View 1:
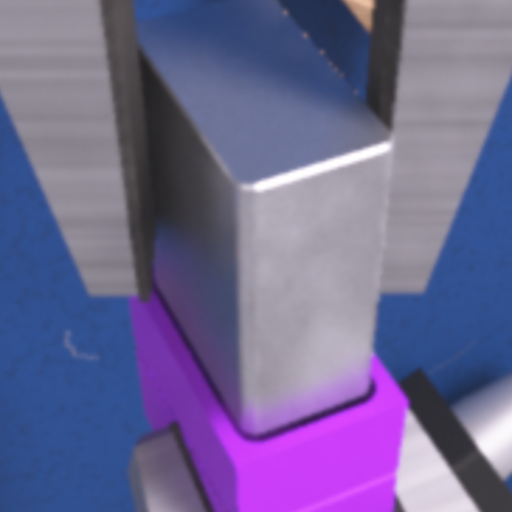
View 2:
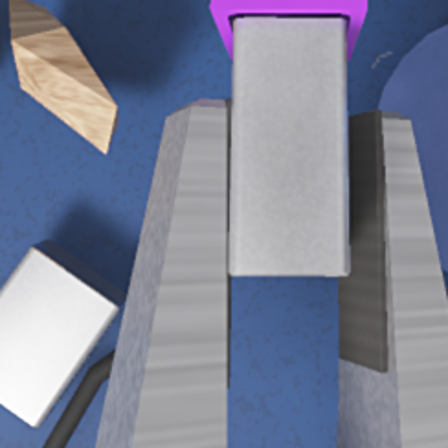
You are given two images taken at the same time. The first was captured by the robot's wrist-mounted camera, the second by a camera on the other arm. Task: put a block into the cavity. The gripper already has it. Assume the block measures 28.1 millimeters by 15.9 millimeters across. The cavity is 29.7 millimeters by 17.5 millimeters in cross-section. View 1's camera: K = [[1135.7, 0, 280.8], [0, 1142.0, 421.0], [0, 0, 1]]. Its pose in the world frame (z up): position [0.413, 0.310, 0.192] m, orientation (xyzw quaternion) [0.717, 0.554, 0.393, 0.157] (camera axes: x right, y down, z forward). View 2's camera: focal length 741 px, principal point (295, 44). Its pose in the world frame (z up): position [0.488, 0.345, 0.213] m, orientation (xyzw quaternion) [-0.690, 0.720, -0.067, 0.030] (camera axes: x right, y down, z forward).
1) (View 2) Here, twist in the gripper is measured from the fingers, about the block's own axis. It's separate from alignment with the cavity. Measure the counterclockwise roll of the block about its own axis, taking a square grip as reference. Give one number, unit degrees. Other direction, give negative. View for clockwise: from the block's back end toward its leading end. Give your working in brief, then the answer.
Across its leading end, its midline runs from (240, 39) to (341, 39)
Square in the fingers, that would run from (243, 34) to (335, 44)
So it's rolled about 25° counterclockwise
Final answer: 25
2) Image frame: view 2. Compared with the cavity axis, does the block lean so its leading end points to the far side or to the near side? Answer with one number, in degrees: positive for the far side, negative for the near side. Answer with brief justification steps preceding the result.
If it were straight, the block would be seen about 76° from end-on
It's seen about 77° from end-on
Its back end leans 77 - 76 = 1° to the far side, so its leading end points to the near side
Final answer: -1
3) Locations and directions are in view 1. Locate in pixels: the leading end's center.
(258, 331)
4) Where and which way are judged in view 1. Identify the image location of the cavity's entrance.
(259, 333)
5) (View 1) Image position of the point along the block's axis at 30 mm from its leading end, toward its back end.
(255, 118)
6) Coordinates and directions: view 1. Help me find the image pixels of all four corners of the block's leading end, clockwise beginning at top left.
(151, 275), (267, 238), (374, 391), (247, 440)
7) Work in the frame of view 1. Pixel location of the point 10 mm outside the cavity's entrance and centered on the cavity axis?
(258, 271)
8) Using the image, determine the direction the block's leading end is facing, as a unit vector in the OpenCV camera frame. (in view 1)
[-0.01, 0.62, 0.78]
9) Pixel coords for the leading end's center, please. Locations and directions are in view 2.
(290, 39)
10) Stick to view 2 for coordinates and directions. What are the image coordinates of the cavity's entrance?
(289, 38)
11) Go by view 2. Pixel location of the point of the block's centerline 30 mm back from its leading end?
(289, 237)
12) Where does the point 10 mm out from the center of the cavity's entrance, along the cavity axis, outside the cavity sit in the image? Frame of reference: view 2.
(289, 101)
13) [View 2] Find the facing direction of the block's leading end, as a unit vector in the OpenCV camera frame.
[0.00, -0.97, 0.23]
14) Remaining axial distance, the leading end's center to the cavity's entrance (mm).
0.2 mm
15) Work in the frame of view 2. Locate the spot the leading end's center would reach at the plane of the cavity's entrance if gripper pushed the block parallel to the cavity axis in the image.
(290, 38)
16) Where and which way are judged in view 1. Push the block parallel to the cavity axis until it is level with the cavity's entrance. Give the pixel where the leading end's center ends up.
(258, 332)
